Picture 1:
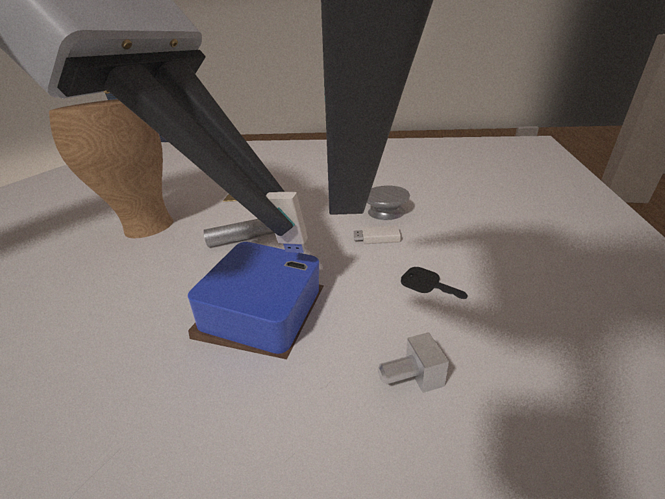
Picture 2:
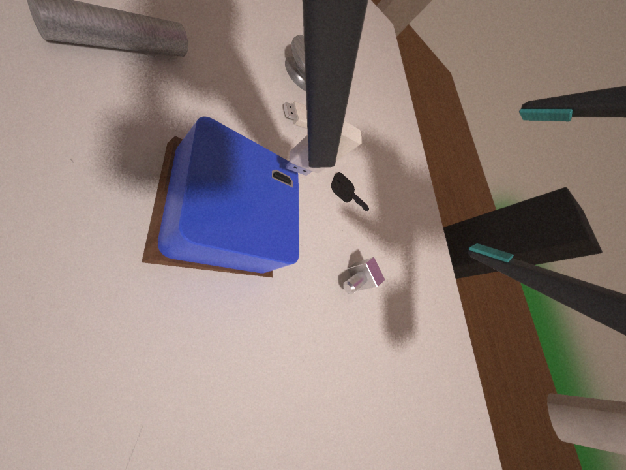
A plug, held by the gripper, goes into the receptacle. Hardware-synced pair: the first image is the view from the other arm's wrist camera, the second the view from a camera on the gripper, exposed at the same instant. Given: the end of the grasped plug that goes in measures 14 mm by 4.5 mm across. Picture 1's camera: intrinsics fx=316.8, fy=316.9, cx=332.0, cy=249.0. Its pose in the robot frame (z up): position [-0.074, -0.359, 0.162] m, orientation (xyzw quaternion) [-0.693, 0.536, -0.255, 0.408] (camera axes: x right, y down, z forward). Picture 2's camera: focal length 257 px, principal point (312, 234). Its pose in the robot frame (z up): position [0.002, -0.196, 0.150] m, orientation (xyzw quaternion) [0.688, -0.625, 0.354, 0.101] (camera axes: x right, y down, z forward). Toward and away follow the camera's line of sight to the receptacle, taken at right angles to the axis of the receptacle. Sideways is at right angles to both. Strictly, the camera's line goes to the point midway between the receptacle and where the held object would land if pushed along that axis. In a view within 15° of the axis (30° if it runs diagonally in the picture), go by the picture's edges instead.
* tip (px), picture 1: (295, 250)
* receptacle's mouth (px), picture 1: (296, 265)
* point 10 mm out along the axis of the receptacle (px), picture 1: (296, 254)
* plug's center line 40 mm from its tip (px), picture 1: (281, 200)
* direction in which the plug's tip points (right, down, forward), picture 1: [0.16, 0.79, 0.60]
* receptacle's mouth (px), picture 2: (282, 177)
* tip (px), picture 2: (296, 169)
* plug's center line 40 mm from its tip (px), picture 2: (340, 133)
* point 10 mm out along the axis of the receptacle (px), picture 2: (293, 170)
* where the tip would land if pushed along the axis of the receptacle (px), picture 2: (282, 178)
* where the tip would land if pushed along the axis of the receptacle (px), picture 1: (296, 265)
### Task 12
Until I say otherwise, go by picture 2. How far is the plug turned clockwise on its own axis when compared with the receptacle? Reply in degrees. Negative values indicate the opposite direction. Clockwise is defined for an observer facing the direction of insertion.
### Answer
-0.6
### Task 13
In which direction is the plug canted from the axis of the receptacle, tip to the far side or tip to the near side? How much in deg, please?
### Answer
far side, 10.9°
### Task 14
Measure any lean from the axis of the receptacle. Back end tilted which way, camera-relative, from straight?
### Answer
Toward the camera.
